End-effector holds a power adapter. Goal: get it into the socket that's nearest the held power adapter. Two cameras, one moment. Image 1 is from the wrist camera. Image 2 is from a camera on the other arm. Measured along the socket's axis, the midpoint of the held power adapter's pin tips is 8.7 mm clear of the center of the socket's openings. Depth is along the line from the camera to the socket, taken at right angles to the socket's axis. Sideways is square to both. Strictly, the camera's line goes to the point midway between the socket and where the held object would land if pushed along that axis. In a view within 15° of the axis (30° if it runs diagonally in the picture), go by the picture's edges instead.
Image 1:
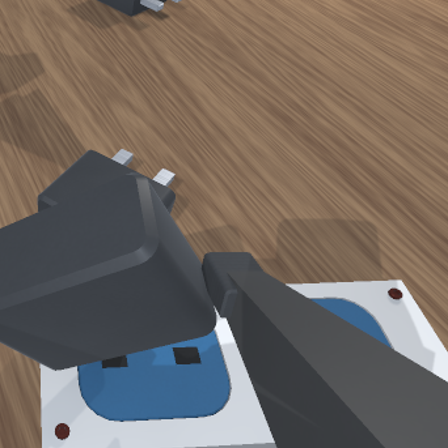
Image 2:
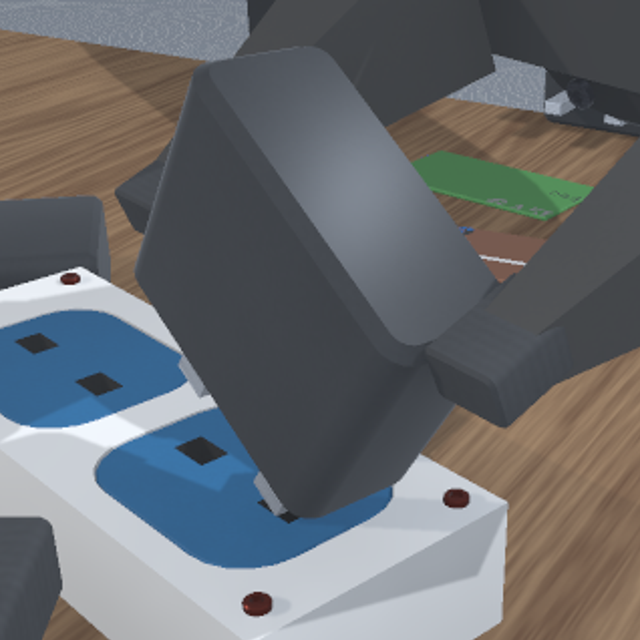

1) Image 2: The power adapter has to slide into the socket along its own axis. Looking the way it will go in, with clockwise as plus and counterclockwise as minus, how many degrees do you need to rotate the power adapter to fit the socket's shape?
-2°
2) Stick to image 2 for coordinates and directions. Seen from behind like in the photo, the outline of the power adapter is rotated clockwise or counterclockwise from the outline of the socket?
clockwise
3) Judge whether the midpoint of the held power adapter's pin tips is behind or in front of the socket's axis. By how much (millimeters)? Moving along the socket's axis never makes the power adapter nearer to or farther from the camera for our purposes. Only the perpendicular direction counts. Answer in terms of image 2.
in front, 2.4 mm
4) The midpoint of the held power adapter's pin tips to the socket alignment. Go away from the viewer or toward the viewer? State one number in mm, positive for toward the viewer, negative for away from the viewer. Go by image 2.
-2.4
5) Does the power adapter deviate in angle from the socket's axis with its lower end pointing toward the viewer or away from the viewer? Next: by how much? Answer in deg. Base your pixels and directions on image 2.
away, 28°
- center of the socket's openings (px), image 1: (150,357)
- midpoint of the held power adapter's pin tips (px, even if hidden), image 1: (148,340)
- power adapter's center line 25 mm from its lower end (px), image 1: (109,305)
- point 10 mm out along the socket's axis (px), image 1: (157,343)
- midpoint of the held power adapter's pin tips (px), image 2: (236,437)
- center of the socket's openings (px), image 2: (242,477)
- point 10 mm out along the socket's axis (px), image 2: (237,421)
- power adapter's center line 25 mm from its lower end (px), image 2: (284,339)
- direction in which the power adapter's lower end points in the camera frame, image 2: [-0.38, 0.49, 0.79]
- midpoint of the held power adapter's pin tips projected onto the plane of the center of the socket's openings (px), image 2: (240,486)
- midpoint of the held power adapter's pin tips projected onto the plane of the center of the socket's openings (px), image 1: (143,352)
